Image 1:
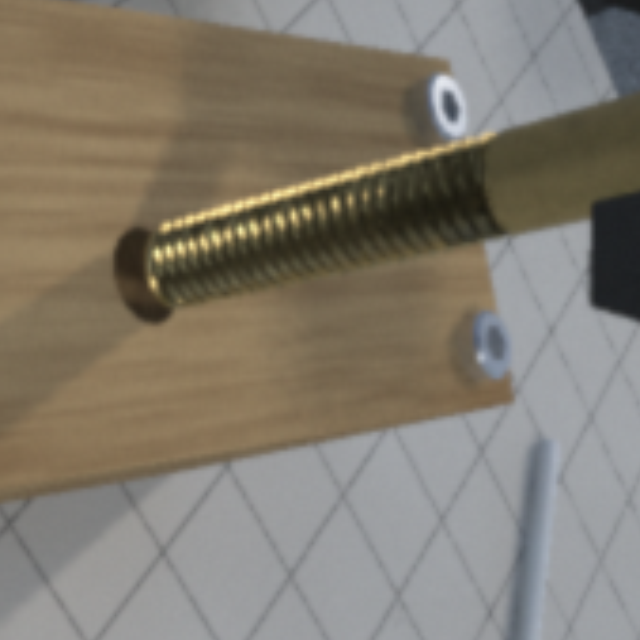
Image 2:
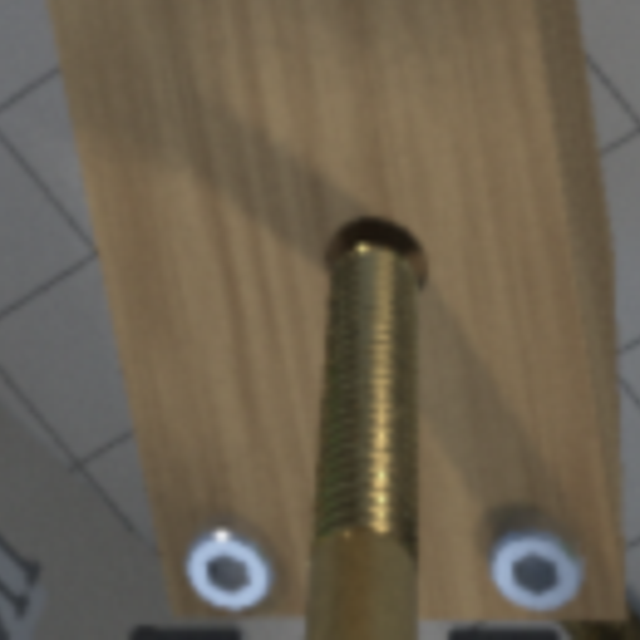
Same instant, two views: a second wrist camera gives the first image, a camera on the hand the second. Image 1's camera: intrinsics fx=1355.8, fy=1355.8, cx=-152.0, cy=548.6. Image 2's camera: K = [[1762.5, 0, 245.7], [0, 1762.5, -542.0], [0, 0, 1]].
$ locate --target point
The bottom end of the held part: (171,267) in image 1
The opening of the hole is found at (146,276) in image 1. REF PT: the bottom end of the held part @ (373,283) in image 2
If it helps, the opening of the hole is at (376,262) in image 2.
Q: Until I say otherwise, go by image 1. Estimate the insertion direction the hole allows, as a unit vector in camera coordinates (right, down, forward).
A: [-0.60, 0.12, 0.79]

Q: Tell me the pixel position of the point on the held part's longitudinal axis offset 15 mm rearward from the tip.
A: (369,218)

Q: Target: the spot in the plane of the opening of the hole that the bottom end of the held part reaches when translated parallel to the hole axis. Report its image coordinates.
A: (146,276)

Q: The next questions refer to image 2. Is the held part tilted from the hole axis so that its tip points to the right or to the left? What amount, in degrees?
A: left, 5°

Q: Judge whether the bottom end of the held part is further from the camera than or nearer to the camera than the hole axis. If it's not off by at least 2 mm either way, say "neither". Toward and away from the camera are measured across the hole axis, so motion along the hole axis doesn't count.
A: neither

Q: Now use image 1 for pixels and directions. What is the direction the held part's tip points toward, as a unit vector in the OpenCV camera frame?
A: [-0.61, 0.03, 0.79]

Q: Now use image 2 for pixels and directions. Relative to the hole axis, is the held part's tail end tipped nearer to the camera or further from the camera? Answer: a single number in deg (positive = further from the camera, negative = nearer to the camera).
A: -1

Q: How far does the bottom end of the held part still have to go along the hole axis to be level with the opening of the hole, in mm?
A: 2 mm

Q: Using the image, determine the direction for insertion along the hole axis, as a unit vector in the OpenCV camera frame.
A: [0.18, -0.20, 0.96]

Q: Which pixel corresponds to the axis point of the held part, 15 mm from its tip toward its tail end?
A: (367,454)

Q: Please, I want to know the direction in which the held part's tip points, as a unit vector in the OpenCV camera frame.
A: [0.09, -0.20, 0.97]

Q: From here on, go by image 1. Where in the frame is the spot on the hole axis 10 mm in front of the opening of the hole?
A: (267,233)

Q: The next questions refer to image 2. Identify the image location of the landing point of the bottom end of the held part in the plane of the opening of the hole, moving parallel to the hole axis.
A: (376,262)
